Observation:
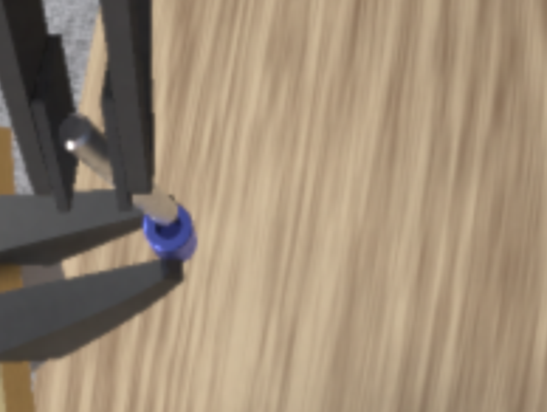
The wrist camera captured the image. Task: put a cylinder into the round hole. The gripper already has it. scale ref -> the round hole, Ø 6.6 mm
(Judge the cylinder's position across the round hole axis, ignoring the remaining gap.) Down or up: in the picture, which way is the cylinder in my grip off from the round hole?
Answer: up

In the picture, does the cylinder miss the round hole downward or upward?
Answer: It misses upward in the picture.

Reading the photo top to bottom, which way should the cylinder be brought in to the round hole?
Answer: Toward the bottom

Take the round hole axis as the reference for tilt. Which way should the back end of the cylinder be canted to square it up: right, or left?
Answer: It should be canted right.

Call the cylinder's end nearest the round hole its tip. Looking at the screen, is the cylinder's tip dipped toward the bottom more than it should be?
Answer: Yes

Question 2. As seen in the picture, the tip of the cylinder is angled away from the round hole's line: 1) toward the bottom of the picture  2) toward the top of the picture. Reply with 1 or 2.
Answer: 1

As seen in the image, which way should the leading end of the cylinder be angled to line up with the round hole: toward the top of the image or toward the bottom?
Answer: top
